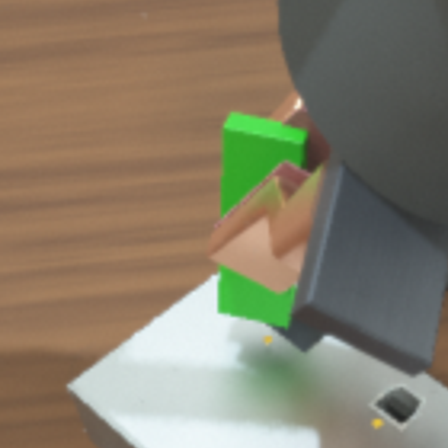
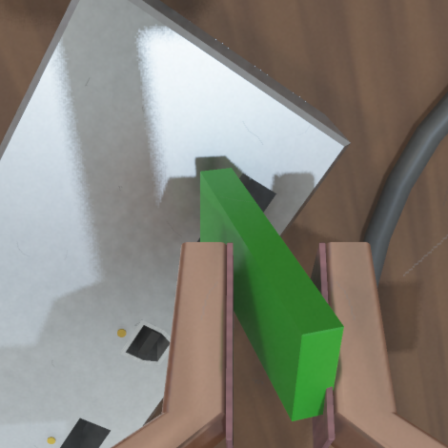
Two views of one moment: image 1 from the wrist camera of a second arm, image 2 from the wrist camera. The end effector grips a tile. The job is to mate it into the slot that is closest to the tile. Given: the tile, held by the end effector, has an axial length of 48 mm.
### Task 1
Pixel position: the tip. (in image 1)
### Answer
(255, 312)

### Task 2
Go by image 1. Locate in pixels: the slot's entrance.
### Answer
(290, 322)

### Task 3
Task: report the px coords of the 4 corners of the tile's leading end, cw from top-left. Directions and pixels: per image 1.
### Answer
(224, 297), (293, 312), (287, 328), (217, 313)

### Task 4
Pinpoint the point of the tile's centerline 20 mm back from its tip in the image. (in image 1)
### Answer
(260, 241)

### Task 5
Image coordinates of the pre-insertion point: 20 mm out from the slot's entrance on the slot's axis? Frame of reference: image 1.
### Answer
(280, 263)

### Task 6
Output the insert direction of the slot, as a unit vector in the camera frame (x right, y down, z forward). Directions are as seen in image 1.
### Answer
[0.03, 0.62, 0.79]

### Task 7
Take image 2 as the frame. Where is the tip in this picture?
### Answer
(215, 208)

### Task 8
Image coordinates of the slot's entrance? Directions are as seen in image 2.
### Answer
(234, 220)

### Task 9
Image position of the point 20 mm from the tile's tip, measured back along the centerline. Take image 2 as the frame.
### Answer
(249, 265)

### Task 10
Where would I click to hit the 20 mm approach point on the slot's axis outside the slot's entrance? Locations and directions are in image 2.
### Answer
(247, 264)

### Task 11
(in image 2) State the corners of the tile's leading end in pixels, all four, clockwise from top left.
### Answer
(199, 170), (231, 167), (228, 242), (200, 246)

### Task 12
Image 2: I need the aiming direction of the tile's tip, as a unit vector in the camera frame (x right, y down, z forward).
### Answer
[-0.31, -0.60, 0.73]

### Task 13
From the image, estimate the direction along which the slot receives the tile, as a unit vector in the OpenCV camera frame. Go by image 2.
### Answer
[-0.12, -0.52, 0.85]

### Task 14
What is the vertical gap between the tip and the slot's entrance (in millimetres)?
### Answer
7.8

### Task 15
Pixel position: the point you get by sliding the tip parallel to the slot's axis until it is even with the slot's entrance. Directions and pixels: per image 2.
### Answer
(211, 193)

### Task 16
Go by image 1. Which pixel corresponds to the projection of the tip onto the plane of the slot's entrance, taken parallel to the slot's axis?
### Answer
(260, 334)

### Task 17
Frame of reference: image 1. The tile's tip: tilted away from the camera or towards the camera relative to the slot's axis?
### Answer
towards

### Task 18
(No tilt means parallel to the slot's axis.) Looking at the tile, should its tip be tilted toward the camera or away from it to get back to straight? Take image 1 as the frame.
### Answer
away

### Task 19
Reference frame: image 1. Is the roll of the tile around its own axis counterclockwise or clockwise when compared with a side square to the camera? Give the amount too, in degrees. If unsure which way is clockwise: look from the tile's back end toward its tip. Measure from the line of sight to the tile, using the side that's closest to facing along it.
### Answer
13° clockwise

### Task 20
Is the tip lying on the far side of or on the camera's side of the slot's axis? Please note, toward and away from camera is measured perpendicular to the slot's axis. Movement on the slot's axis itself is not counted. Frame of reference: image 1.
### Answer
camera's side

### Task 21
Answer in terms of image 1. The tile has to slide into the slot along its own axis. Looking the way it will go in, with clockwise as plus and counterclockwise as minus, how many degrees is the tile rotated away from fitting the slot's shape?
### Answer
-33°

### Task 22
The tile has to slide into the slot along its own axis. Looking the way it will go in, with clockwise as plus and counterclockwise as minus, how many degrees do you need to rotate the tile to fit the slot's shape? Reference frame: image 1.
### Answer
+33°

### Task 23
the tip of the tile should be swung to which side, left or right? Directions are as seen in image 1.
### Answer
right

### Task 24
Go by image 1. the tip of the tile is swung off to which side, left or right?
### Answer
left

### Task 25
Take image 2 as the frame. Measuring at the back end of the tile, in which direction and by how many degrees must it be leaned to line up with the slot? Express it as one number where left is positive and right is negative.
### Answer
+9°

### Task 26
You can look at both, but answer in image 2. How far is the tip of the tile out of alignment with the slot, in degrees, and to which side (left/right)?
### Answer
9 degrees, left
